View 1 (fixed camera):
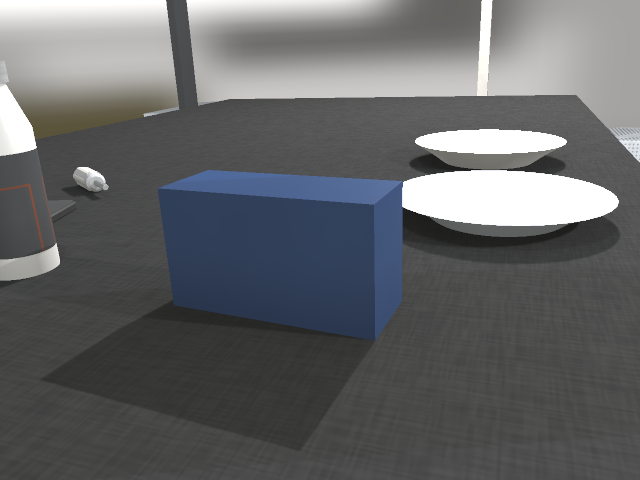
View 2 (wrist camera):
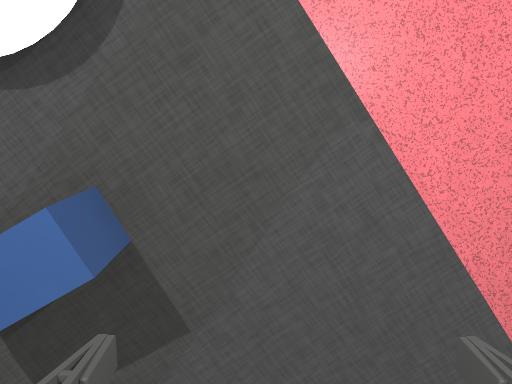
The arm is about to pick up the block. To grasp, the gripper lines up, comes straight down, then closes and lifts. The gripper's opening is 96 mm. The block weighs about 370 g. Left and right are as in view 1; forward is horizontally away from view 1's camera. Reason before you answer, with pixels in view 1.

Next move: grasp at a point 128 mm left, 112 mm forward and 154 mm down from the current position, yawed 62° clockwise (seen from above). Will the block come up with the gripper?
Open fingertips: [232, 289] and [319, 230]
Their height above the table: 30 mm
Way in: clear.
The fingers overlap it by 41 mm from their tips.
Width at the pads: 48 mm
Once gripped, the pads press on it head-on.
Weight: about 370 g
Center of mass: [282, 246], 1 mm horizontally from the middle of where it's gripped
The pads can hold that.
Answer: Yes.
